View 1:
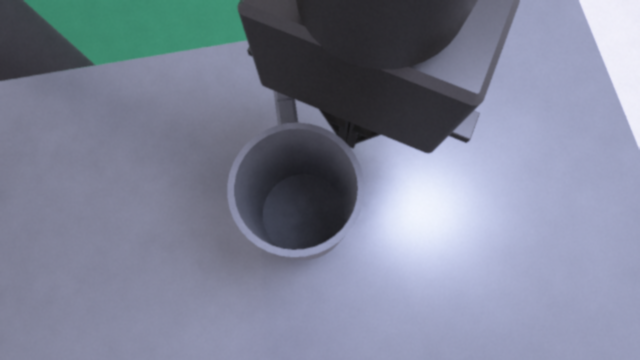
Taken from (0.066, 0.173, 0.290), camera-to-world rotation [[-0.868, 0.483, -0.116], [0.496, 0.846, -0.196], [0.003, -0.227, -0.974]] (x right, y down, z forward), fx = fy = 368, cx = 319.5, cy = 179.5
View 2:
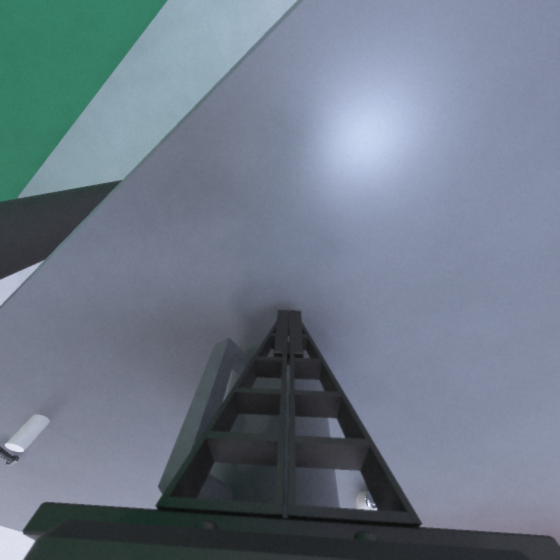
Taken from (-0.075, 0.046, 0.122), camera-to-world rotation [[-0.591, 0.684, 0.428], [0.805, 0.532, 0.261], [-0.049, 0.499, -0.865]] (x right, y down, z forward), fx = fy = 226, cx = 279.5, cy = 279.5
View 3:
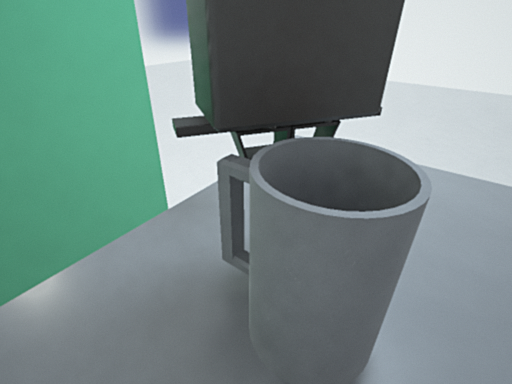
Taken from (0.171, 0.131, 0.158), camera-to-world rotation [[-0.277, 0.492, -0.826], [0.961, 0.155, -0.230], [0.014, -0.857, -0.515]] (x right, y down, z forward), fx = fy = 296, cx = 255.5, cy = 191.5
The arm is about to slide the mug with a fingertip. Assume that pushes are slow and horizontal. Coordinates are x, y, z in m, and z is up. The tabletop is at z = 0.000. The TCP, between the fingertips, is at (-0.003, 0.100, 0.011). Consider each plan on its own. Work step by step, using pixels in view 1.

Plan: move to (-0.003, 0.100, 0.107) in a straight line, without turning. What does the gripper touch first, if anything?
Path of the gripper's tip: (347, 140) to (361, 81)
Height above the table: 0.011 m to 0.107 m
Nothing is in the way.
Answer: Nothing

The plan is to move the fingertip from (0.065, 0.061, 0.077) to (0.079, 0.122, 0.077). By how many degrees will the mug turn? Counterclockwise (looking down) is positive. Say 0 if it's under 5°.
Center of mass: (299, 195)
Path: (230, 104) to (255, 199)
Looking along the push, its line passes 0.026 m right of the center of mass.
Pushing on the right turns it counterclockwise.
Answer: 40
